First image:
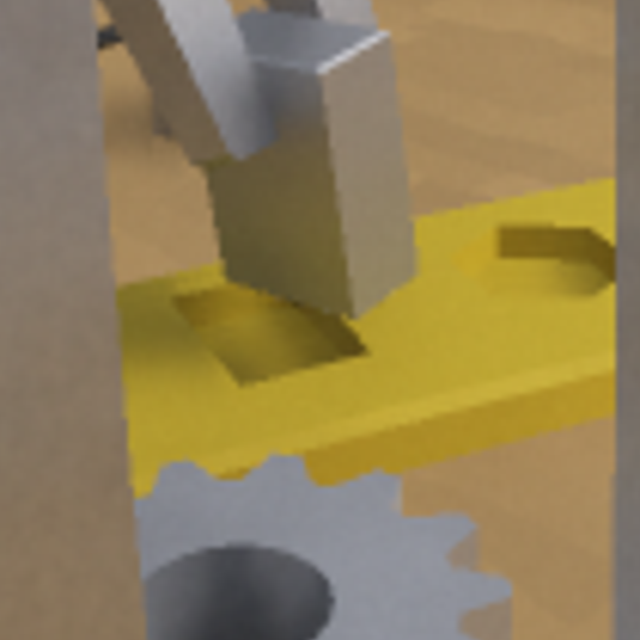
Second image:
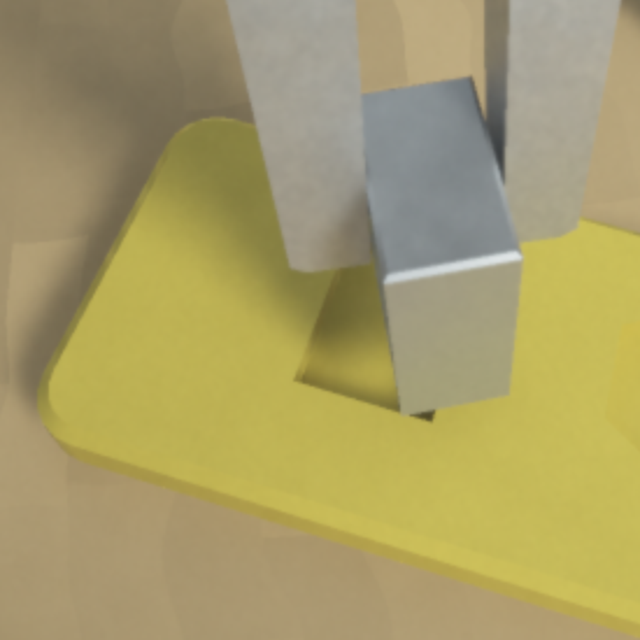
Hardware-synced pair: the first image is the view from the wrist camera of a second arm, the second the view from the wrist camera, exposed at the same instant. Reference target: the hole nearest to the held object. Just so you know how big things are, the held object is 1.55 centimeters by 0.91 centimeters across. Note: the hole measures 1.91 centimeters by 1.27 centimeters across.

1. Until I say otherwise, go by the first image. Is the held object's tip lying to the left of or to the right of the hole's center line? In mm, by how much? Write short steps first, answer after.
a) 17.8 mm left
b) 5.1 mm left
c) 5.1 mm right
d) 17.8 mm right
Tip at [321, 280], hole at [267, 324]
Gap along the axis ≈ 4.6 mm
Pushed straight in, it lands at [323, 324]
Its miss has a component of 55.8 px to the right
Scale that way ≈ 10.89 px/mm
Offset = 55.8 / 10.89 = 5.1 mm
Final answer: c
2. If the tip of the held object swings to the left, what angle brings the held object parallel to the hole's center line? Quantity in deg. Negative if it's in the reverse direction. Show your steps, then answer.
Tip at [321, 280]
20 mm back along its center line: [290, 77]
If it were straight, that would be at [311, 71]
The difference has a component of 21.1 px to the left
At about 11.82 px/mm, that's 21.1 / 11.82 = 1.8 mm
Its top leans asin(1.8 / 20) = 5° that way, so its tip points to the right
Final answer: 5
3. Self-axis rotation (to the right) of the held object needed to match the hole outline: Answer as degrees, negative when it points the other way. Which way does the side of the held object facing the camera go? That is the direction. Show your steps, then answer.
Across its tip, its midline runs from [258, 261] to [388, 300]
Matched to the hole, that would run from [289, 247] to [356, 316]
So it's rolled about 27° to the right
Final answer: -27
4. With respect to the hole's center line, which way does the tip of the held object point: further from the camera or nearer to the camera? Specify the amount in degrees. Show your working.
If it were straight, the held object would be seen about 64° from end-on
It's seen about 61° from end-on
Its top leans 64 - 61 = 3° nearer to the camera, so its tip points further from the camera
Final answer: Further, 3°
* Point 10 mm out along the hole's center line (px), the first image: [260, 225]
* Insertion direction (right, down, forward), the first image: [0.01, 0.76, 0.65]
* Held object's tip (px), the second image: [437, 323]
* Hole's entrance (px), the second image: [394, 306]
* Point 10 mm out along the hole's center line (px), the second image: [399, 254]
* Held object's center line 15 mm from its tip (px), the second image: [433, 235]
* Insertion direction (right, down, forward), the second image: [-0.08, 0.57, 0.82]
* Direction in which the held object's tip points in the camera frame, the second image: [0.02, 0.58, 0.81]
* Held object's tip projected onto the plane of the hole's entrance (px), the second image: [433, 344]
